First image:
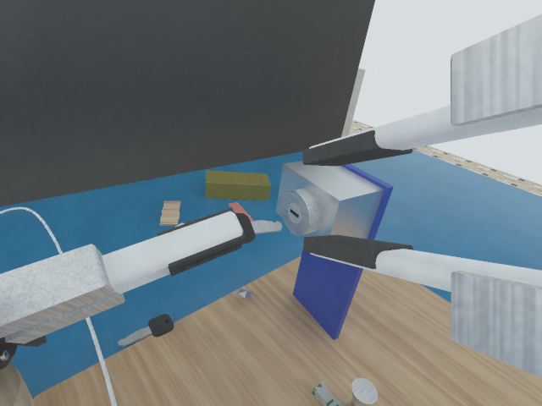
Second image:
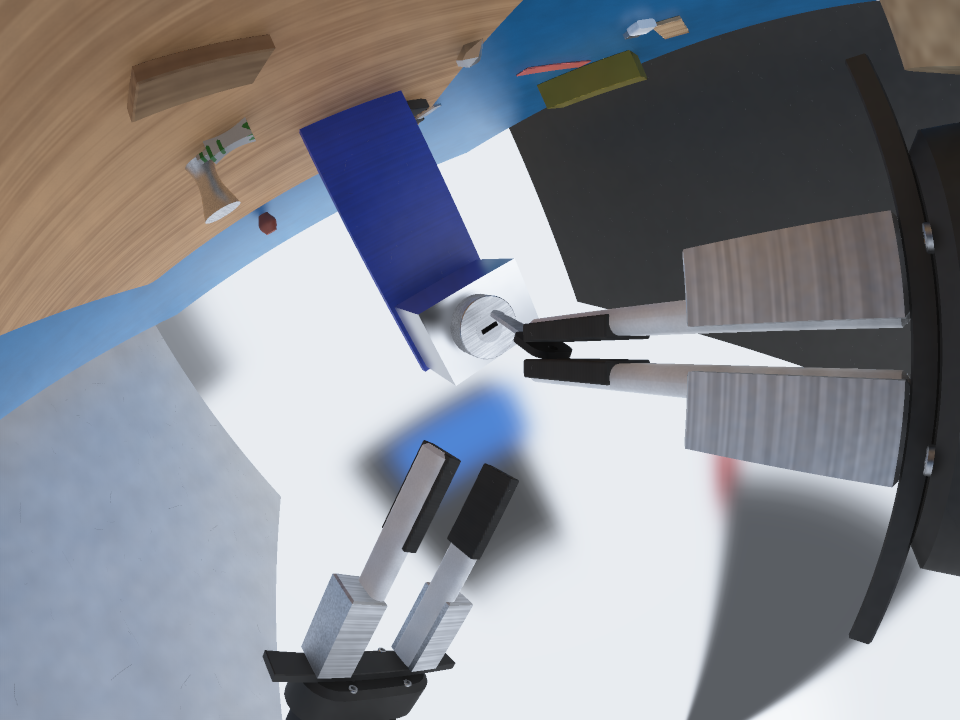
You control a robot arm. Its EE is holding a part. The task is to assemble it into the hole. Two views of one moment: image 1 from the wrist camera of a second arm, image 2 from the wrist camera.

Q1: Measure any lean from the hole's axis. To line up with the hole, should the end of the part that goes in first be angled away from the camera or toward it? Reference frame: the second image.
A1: away

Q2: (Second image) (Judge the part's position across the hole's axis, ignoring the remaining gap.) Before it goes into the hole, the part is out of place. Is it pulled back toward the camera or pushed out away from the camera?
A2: Pulled back

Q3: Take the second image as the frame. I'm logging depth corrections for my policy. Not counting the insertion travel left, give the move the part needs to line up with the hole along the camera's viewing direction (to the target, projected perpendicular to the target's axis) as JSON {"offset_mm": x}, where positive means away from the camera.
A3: {"offset_mm": 4.2}

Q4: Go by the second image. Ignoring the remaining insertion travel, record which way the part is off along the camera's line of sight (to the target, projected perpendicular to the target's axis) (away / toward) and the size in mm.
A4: Toward, 4.2 mm

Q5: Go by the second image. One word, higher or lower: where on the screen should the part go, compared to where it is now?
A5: lower

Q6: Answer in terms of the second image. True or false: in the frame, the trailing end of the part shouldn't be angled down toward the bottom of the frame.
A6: True

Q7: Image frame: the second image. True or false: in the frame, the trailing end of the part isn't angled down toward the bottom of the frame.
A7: False

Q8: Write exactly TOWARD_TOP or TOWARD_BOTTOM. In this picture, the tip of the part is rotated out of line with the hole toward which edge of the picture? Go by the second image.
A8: TOWARD_TOP

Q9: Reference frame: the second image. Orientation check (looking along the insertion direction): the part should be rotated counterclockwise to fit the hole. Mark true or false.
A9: True

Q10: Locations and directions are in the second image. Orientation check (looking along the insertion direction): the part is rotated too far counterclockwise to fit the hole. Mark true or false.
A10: False
